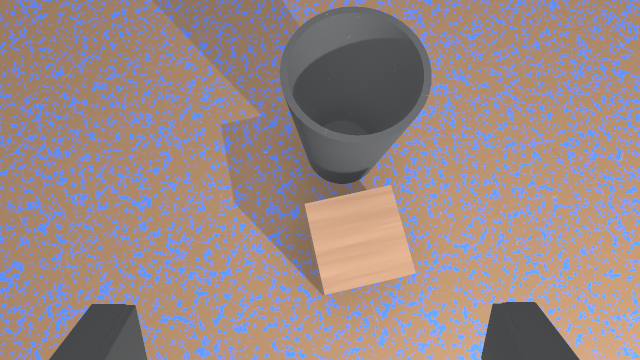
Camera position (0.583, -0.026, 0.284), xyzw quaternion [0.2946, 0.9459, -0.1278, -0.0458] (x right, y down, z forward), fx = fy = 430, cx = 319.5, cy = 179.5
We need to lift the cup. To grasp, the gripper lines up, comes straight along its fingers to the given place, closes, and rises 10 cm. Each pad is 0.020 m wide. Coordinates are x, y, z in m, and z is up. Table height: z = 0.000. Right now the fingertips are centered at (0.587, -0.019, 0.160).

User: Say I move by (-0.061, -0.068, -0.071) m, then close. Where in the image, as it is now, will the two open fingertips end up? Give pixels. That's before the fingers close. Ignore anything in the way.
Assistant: (243, 125) and (435, 125)

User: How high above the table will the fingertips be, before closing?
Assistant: 0.089 m

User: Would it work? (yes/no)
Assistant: yes
